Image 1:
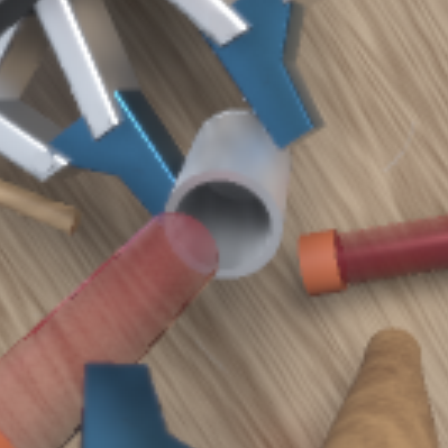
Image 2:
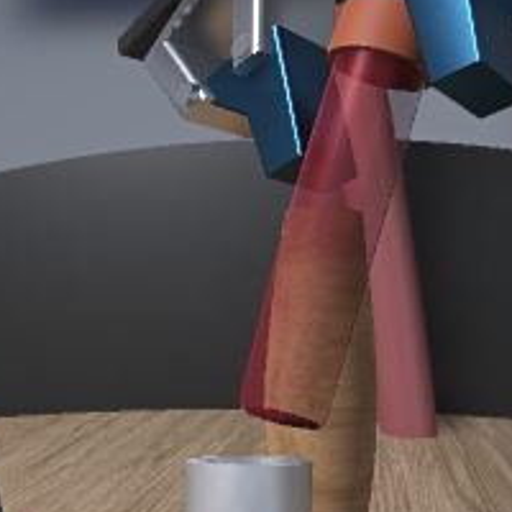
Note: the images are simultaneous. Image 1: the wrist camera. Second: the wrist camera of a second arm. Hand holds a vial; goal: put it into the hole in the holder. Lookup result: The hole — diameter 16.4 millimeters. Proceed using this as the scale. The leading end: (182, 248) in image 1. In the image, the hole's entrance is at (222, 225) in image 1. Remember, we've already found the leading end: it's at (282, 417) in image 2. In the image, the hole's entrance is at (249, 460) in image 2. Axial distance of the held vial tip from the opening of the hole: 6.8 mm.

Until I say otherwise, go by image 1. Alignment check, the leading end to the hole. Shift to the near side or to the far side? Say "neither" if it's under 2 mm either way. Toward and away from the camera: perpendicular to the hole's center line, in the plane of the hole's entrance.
Near side

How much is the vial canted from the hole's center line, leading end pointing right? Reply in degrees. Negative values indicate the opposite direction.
15

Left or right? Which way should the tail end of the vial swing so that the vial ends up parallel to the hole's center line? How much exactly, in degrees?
Right, 15°

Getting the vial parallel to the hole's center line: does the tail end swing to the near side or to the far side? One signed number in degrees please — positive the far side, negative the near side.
-6

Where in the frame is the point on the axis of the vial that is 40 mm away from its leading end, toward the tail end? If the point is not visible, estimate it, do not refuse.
(48, 385)

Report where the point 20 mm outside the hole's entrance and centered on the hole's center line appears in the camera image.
(205, 284)

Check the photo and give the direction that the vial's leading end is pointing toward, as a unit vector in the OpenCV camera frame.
[0.50, -0.53, 0.68]

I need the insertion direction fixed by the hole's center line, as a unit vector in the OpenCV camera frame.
[0.25, -0.56, 0.79]

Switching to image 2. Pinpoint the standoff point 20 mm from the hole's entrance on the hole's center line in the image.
(252, 332)

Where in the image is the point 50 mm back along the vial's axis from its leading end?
(369, 104)

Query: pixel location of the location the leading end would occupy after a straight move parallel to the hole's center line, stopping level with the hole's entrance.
(281, 462)

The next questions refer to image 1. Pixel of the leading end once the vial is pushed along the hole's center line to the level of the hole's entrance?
(189, 230)

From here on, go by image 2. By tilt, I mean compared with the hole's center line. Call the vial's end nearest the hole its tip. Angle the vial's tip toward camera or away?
toward

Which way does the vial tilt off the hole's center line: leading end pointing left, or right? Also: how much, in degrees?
Left, 12°

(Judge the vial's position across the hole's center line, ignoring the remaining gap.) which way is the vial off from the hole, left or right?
right

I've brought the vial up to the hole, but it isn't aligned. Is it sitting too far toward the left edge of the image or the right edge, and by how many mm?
The right edge, 4.9 mm
